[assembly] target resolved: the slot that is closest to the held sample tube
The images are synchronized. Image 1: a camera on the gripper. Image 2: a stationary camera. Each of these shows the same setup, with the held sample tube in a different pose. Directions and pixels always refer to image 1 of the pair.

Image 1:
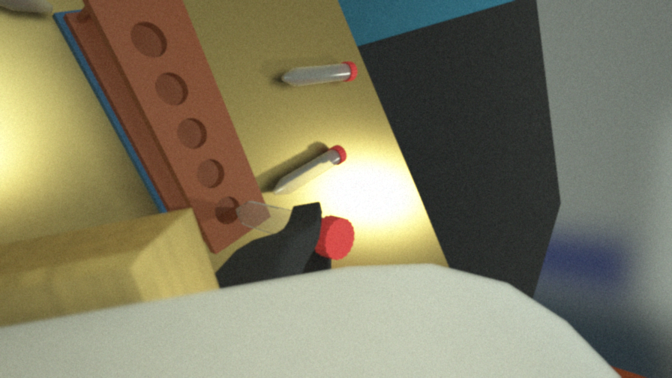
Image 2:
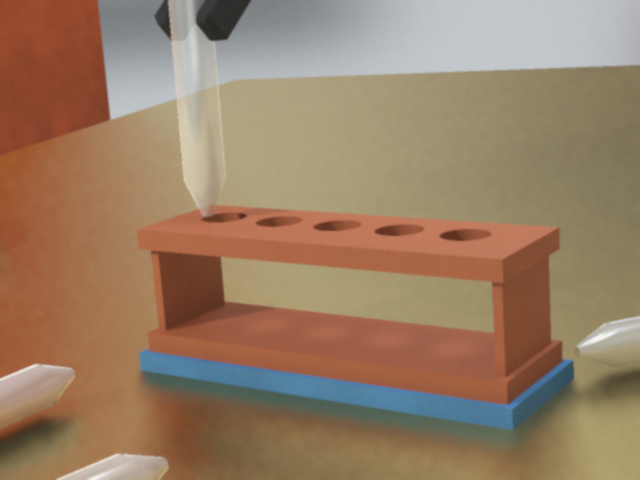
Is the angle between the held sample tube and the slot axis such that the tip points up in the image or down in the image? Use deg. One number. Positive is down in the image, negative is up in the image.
-3
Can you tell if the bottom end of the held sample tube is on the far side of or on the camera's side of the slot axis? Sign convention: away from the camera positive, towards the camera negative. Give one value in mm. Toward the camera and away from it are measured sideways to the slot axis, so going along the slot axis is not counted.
5
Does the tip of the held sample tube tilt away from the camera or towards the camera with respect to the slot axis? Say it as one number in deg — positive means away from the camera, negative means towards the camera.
1
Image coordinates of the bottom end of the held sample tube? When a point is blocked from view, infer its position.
(238, 210)

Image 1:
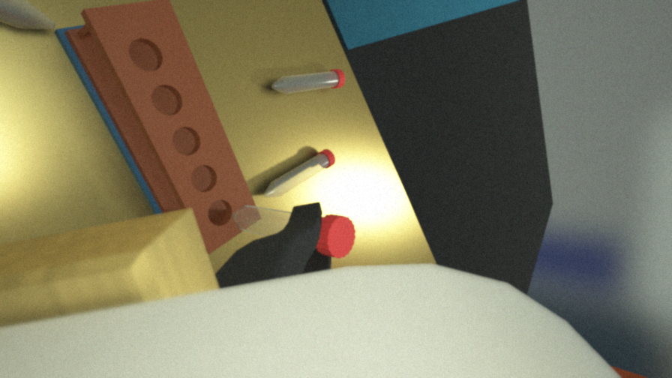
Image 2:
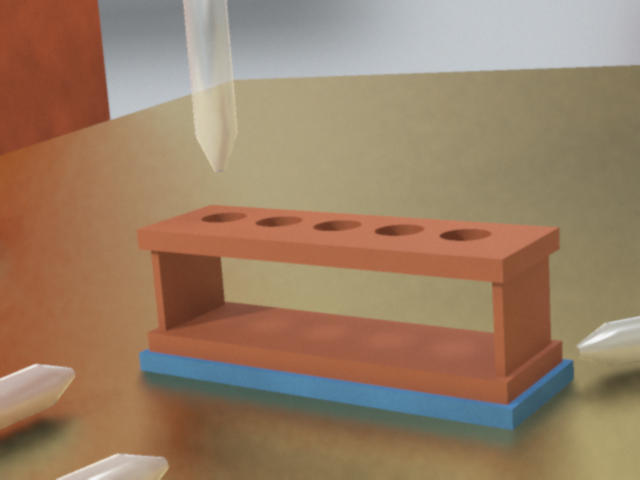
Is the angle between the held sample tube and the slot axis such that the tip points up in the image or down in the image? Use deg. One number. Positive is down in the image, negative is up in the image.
0
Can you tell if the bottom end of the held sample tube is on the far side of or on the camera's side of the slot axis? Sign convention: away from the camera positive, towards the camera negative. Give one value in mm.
0
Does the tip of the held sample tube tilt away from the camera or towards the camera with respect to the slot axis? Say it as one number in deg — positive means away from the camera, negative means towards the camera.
0
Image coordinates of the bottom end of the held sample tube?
(234, 215)

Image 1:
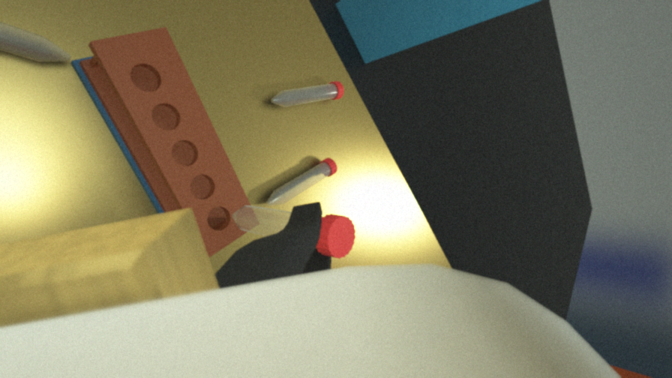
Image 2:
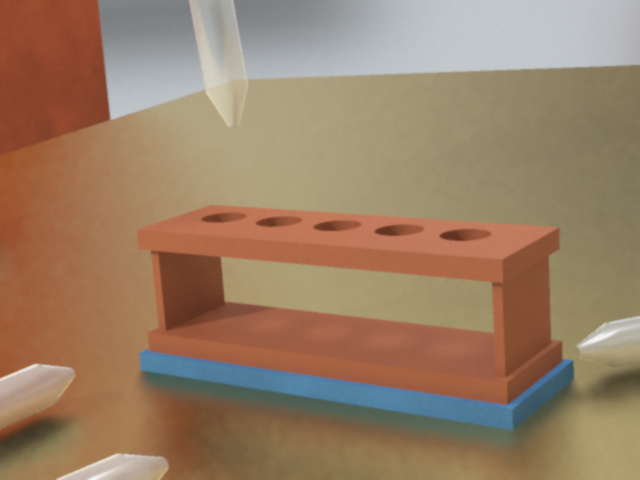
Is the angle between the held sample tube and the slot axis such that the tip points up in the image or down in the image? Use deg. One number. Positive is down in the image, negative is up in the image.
-2
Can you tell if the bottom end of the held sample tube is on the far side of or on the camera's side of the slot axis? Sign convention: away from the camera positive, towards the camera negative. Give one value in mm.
-5
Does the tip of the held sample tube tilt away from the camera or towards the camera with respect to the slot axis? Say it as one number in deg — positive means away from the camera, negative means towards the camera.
-5
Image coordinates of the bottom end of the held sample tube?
(234, 215)
